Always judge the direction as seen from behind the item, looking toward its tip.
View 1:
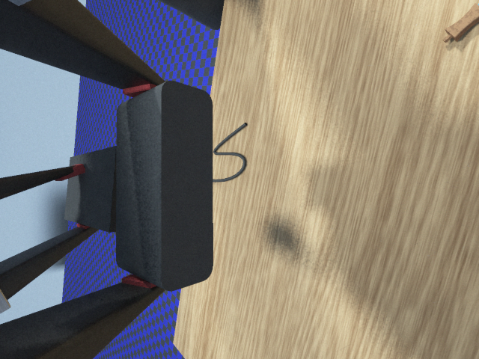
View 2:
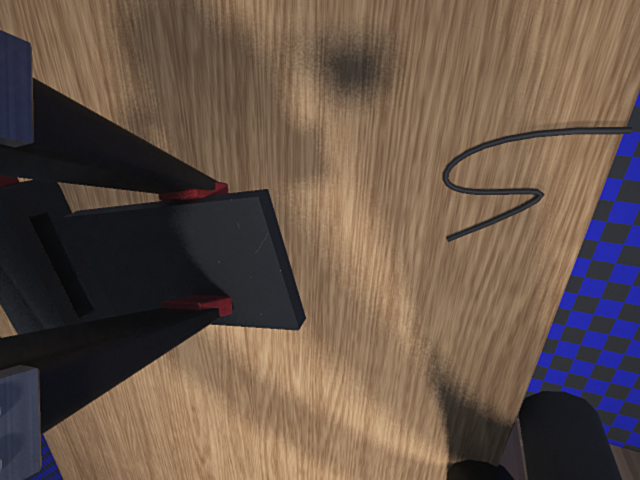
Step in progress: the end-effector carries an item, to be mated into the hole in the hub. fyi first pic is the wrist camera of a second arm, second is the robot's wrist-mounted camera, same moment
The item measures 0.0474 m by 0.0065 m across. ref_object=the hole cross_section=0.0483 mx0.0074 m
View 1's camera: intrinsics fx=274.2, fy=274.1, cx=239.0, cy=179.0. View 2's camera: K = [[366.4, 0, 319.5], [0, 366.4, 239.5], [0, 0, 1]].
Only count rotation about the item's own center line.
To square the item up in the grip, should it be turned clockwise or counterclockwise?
Clockwise

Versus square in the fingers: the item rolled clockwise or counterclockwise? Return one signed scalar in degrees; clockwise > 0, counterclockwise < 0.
-27
